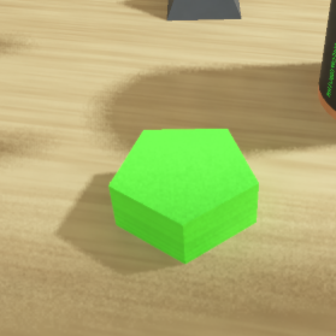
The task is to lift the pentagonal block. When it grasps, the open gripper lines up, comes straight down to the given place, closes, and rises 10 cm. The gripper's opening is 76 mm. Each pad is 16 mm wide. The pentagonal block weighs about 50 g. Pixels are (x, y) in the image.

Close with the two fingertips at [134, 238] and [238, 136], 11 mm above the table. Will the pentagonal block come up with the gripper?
Yes
